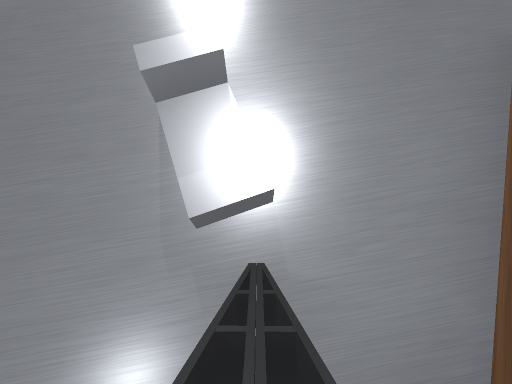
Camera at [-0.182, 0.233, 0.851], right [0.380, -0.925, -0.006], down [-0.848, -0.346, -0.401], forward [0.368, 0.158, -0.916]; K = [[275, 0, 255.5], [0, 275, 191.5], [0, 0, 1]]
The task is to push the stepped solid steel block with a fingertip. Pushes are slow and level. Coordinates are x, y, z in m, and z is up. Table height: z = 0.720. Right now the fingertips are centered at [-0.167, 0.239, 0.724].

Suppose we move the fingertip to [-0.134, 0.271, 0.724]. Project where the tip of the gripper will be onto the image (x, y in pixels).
[224, 185]

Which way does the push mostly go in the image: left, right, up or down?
up

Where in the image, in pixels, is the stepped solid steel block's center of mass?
[203, 123]

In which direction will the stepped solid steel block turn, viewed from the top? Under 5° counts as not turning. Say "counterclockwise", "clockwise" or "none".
none
